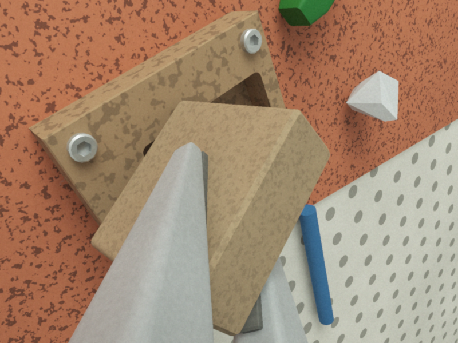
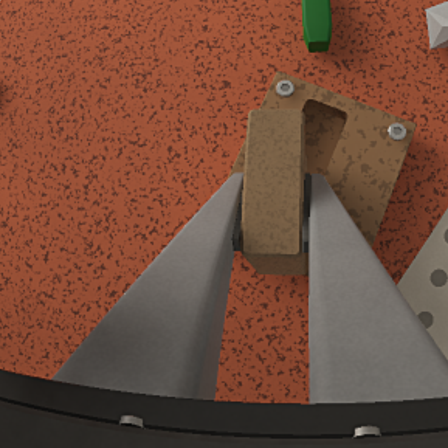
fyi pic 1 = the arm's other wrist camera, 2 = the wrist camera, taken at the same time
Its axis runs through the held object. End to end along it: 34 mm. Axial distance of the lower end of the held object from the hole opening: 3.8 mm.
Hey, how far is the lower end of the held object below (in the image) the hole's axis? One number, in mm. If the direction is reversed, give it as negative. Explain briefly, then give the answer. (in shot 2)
Leading end at (281, 213), hole at (306, 157)
Gap along the axis ≈ 3.8 mm
Pushed straight in, it lands at (282, 215)
Its miss has a component of 59.0 px down in the image
Scale that way ≈ 3.09 px/mm
Offset = 59.0 / 3.09 = 19.1 mm
Answer: 19.1
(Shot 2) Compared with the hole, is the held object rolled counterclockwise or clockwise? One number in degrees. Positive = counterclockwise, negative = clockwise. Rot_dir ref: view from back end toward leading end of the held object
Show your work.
Across its leading end, its midline runs from (260, 213) to (302, 214)
Matched to the hole, that would run from (262, 206) to (301, 221)
So it's rolled about 22° counterclockwise
Answer: 22
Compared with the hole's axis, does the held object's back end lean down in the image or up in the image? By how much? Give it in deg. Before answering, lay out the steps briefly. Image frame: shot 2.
Leading end at (281, 213)
30 mm back along its center line: (274, 184)
If it were straight, that would be at (273, 198)
The difference has a component of 14.1 px up in the image
At about 3.97 px/mm, that's 14.1 / 3.97 = 3.6 mm
Its back end leans asin(3.6 / 30) = 7° that way, so its leading end points down in the image
Answer: 7° up
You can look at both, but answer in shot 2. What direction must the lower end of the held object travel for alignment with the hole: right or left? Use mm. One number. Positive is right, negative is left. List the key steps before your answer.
Leading end at (281, 213), hole at (306, 157)
Gap along the axis ≈ 3.8 mm
Pushed straight in, it lands at (282, 215)
Its miss has a component of 22.1 px left
Scale that way ≈ 3.13 px/mm
Offset = 22.1 / 3.13 = 7.1 mm
Answer: 7.1
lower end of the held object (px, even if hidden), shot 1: (158, 183)
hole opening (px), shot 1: (214, 132)
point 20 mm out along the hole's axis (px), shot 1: (267, 150)
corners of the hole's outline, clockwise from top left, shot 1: (140, 149), (259, 69), (274, 118), (167, 199)
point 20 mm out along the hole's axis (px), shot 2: (305, 140)
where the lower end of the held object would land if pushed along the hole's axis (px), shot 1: (151, 178)
